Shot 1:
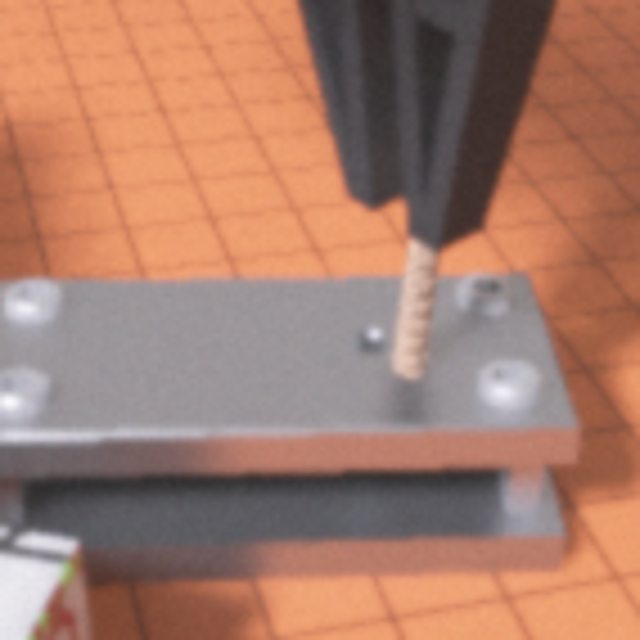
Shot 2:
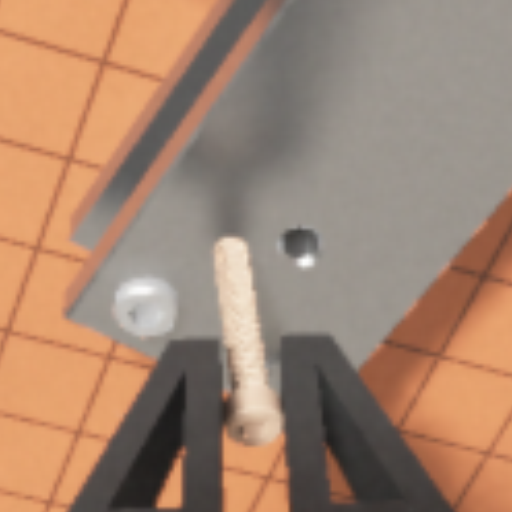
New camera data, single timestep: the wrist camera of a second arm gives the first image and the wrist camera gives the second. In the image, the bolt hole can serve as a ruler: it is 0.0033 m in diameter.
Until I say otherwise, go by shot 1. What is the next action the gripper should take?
Swing the grasped fastener's back end 4° to the left and 7° toward the viewer, pivoting on its leading end. Shift the grasped fastener 4 mm to the left and 5 mm away from the viewer. Then guide it straight in.
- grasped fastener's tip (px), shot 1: [408, 369]
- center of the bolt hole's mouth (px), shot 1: [369, 341]
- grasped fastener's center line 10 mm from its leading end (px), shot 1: [422, 270]
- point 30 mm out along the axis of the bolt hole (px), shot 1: [382, 42]
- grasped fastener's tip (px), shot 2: [230, 249]
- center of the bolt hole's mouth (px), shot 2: [301, 246]
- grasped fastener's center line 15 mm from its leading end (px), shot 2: [247, 375]
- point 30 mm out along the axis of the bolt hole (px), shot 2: [337, 486]
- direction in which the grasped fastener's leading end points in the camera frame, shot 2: [-0.09, -0.65, 0.76]
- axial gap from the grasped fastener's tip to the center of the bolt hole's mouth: 0 mm
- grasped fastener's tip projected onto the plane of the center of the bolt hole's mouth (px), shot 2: [230, 247]
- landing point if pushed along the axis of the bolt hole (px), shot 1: [408, 372]
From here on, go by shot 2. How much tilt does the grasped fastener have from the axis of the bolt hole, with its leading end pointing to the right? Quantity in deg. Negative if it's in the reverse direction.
-2
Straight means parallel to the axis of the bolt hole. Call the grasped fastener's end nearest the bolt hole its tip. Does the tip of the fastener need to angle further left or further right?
Further right
